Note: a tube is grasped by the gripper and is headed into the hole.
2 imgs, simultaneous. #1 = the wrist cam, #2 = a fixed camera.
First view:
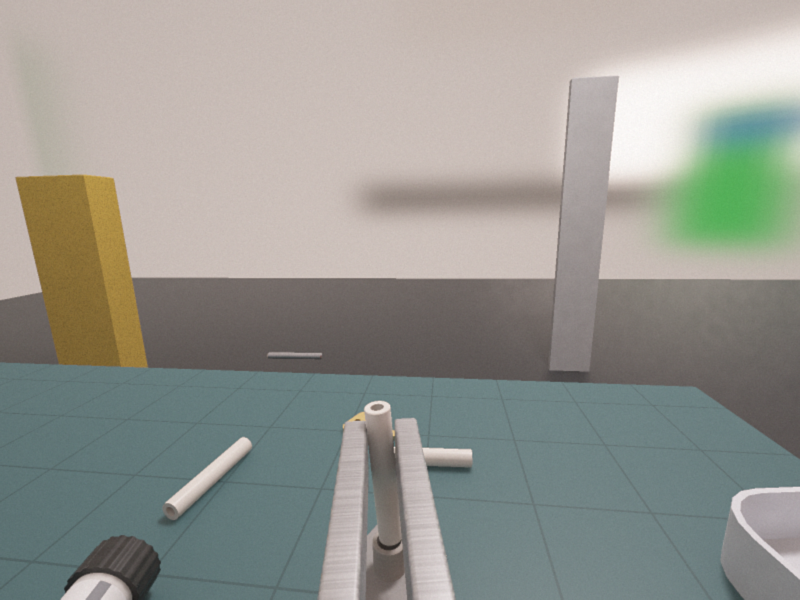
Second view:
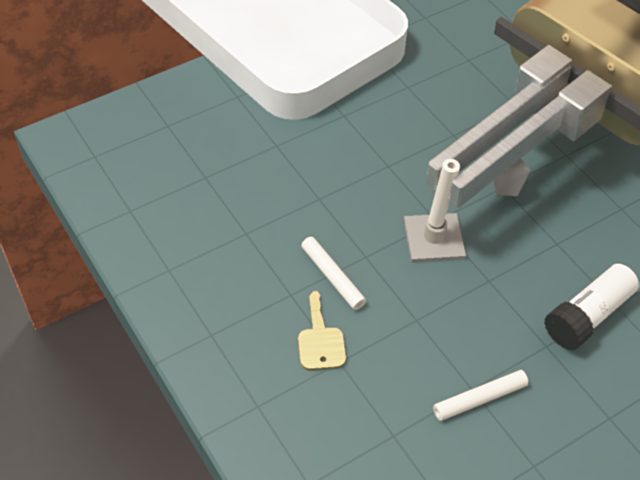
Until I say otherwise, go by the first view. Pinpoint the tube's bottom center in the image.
(390, 535)
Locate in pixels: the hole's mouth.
(389, 539)
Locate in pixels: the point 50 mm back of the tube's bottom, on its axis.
(378, 418)
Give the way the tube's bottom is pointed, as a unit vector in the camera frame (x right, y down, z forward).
[0.08, 0.97, 0.22]
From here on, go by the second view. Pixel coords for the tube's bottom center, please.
(436, 221)
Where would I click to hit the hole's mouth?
(436, 223)
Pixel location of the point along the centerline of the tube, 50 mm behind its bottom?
(450, 169)
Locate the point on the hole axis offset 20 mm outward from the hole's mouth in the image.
(440, 202)
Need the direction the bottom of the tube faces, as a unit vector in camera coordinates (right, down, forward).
[-0.06, 0.56, 0.83]
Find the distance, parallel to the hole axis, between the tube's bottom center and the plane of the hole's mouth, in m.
0.002 m
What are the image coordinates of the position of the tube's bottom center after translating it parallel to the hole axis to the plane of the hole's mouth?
(435, 222)
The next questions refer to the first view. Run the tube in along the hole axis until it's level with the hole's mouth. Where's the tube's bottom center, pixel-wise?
(390, 538)
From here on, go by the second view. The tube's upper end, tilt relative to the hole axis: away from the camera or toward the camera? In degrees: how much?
Toward, 2°
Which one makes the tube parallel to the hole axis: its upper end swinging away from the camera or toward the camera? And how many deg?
Away, 2°
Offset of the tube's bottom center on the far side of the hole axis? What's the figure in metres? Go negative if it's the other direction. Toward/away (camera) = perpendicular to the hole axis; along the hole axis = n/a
0.000
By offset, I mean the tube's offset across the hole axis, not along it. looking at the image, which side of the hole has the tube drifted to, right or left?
left
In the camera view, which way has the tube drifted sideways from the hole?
To the left
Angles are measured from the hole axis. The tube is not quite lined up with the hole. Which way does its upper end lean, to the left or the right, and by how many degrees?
To the right, 3°
